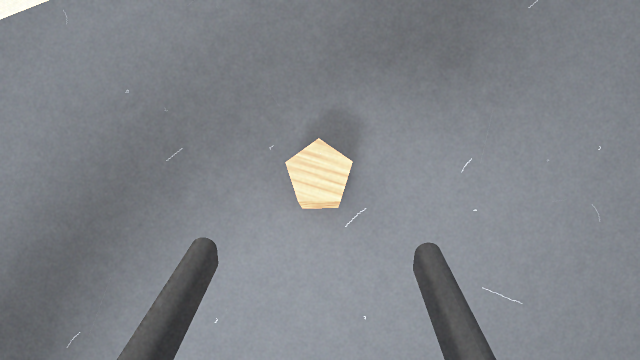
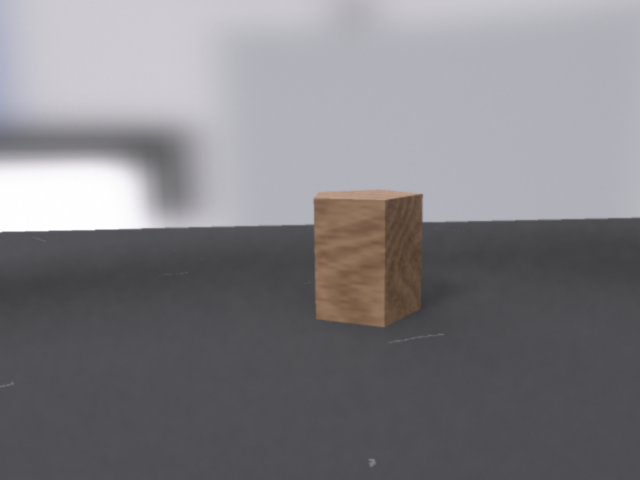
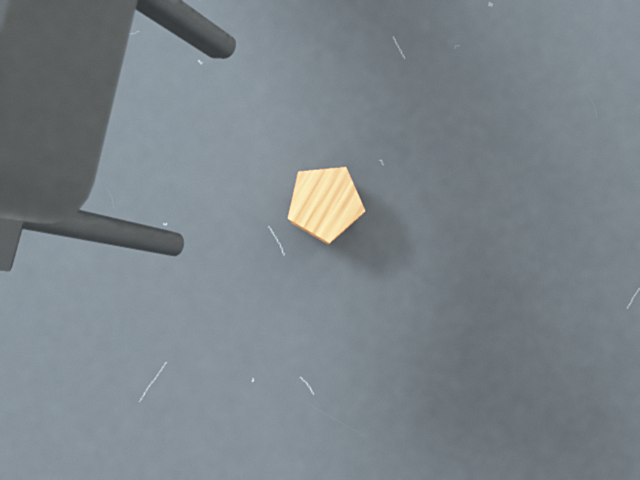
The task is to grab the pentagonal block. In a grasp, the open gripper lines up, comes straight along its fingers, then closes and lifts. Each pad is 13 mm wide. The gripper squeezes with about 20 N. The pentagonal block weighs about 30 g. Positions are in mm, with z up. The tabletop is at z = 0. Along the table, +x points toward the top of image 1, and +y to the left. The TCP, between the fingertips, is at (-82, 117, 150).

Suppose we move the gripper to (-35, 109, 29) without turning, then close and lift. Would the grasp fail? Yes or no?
No
